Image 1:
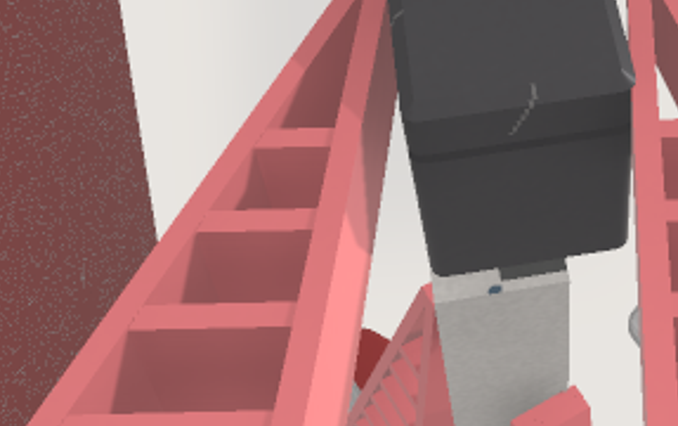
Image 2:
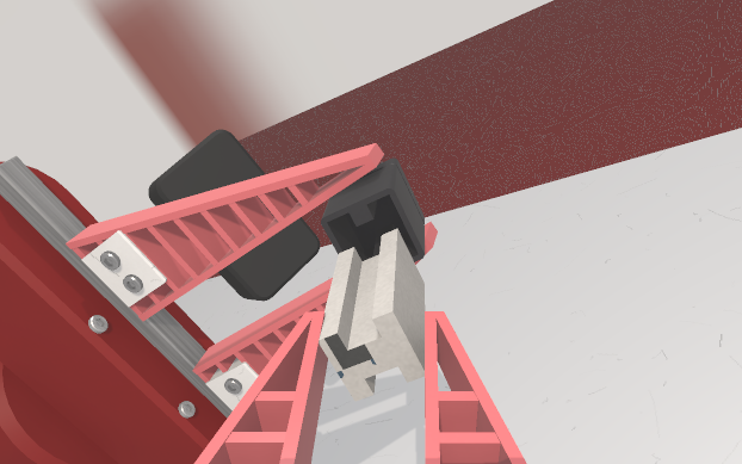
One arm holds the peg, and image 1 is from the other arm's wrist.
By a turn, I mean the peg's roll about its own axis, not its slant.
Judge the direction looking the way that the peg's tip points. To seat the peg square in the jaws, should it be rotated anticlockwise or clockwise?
Clockwise

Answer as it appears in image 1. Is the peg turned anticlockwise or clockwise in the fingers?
Clockwise

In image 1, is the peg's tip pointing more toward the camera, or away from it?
Toward

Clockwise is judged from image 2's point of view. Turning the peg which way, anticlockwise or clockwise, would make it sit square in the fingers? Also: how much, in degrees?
24° clockwise

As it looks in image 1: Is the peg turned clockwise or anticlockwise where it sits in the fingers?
Clockwise
